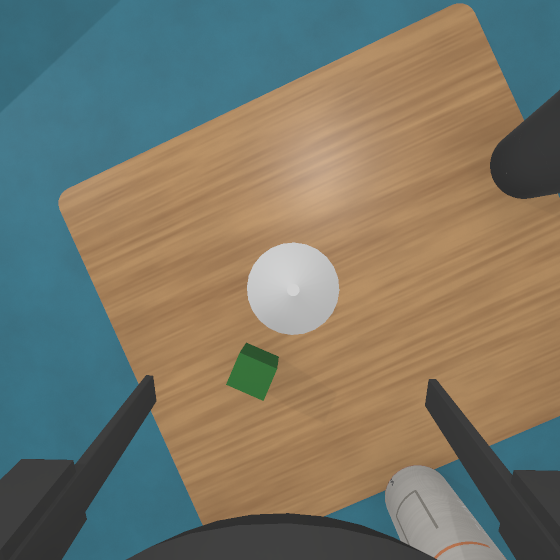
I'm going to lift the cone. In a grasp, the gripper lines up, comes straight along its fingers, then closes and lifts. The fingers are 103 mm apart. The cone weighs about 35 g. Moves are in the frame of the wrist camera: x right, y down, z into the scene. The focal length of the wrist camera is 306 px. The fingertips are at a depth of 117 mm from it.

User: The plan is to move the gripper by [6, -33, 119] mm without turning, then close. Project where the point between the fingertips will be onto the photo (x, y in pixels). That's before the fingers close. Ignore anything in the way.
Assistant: [292, 291]

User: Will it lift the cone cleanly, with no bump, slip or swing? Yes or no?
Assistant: No
